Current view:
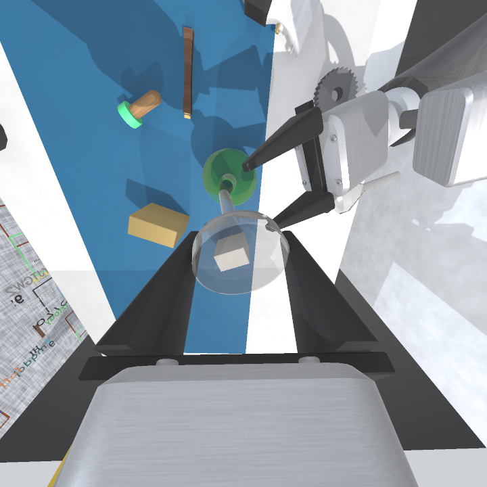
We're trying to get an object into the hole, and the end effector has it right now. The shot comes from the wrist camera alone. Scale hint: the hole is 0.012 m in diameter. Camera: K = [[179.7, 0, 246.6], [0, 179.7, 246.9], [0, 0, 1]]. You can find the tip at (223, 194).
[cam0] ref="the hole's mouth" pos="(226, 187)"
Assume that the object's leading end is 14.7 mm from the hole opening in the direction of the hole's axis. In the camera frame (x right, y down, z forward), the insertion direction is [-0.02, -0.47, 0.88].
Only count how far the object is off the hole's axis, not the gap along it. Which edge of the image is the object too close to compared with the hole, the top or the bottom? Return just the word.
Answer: bottom
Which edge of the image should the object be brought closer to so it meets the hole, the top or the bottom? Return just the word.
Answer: top
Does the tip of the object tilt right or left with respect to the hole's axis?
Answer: Left
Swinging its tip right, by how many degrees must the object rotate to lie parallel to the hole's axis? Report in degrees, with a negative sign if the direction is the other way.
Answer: 11
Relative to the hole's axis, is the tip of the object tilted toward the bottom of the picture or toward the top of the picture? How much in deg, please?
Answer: Up, 11°
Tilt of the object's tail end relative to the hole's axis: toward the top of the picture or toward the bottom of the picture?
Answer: Down
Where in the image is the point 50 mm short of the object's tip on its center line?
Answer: (233, 228)
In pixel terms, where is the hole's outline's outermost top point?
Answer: (225, 179)
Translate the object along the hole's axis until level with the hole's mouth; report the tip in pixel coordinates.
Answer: (225, 190)
